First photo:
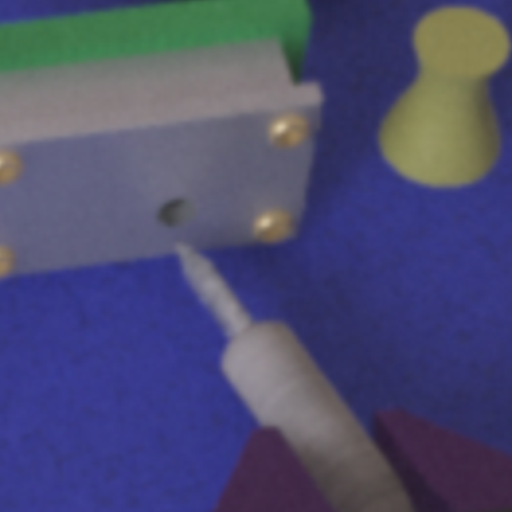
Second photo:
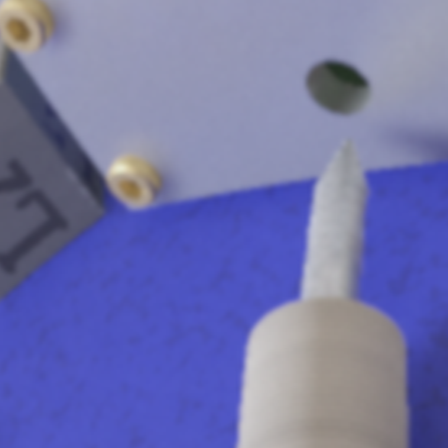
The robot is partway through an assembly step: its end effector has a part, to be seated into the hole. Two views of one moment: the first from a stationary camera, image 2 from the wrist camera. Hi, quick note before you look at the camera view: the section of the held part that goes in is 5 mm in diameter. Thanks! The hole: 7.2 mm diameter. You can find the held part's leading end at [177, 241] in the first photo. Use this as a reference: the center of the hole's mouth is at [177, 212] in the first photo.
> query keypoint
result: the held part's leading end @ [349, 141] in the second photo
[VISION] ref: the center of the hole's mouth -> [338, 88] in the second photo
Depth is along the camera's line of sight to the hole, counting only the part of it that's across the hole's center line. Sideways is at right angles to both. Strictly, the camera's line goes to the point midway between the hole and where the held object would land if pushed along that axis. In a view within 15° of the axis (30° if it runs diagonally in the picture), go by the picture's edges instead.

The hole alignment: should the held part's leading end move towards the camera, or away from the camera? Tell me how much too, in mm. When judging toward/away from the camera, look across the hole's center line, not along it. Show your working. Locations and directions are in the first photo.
The first photo: tip at [177, 241], hole at [177, 212]
The second photo: tip at [349, 141], hole at [338, 88]
Let g be the gap along the axis, d the offset away from the first photo's camera, and s the offset to the right in the first photo
s ≈ -1.4 mm
In the first photo it looks 4.8 mm out along the axis: 0.78 g + 0.62 d = 4.8
In the second photo it looks 3.7 mm across the axis (right is positive): 0.88 d + 0.47 s = 3.7
Solving: g = 2.2 mm, d = 5.0 mm
Final answer: Towards, 5.0 mm
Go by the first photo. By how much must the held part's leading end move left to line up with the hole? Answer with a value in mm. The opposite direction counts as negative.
-1.4
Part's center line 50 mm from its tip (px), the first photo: [325, 445]
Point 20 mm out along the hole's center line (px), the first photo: [203, 300]
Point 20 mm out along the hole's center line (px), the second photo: [256, 245]
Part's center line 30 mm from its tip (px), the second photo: [325, 383]
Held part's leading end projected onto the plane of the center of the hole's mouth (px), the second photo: [356, 126]
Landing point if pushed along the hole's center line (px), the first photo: [174, 231]
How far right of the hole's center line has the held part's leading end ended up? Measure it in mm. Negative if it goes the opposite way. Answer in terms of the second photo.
3.6
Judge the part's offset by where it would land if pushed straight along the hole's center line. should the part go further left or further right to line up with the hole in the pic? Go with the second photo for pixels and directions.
further left
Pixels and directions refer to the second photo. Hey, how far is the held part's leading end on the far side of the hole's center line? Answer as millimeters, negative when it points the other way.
3.7
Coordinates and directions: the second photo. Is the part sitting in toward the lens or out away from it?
out
